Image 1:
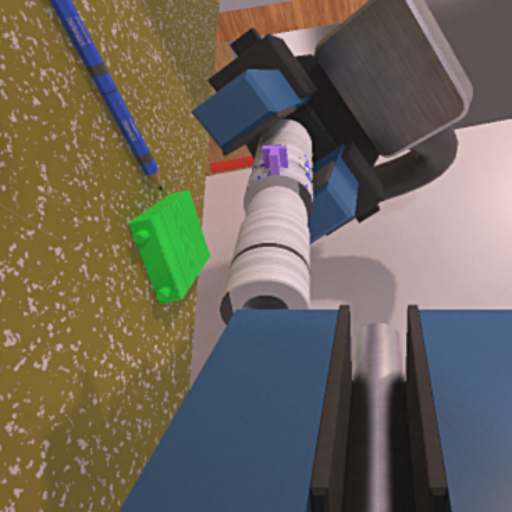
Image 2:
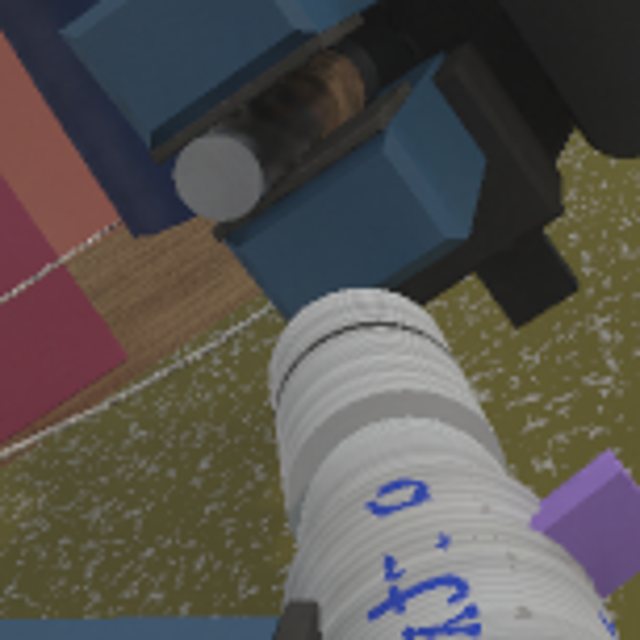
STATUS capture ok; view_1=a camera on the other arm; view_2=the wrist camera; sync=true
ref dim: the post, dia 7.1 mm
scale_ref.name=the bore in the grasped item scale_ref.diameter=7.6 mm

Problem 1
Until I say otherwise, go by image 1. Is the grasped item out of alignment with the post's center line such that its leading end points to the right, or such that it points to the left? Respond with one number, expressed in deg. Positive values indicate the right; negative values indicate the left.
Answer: 10.8
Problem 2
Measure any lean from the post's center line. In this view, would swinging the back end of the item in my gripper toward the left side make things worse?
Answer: Yes
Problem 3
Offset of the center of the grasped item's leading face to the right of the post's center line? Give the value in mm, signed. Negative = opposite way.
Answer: -18
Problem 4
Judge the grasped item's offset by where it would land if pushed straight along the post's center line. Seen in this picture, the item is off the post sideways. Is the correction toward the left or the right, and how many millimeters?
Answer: Toward the right, 18 mm
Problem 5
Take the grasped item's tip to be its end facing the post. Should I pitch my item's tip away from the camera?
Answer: No.
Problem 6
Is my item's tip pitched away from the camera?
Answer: Yes.
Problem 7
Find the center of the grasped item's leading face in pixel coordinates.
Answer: (265, 312)
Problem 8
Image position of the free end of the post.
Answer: (378, 342)
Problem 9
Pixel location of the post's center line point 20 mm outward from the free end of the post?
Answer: (378, 277)
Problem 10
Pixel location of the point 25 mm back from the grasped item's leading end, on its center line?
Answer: (275, 227)
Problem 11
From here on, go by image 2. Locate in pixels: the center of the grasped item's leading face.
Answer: (360, 371)
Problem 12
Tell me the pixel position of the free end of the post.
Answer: (218, 178)
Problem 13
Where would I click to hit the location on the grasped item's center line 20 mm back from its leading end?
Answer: (395, 480)
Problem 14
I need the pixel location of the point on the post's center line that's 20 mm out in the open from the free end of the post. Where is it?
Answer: (140, 243)
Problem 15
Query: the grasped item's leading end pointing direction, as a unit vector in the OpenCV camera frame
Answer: [-0.27, -0.30, 0.91]
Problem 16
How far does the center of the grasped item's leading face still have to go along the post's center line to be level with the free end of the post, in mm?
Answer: 6 mm
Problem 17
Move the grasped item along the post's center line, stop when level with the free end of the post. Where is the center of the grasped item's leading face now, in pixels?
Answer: (370, 347)
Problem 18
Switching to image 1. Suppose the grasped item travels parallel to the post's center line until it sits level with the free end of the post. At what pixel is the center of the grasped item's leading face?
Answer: (255, 334)
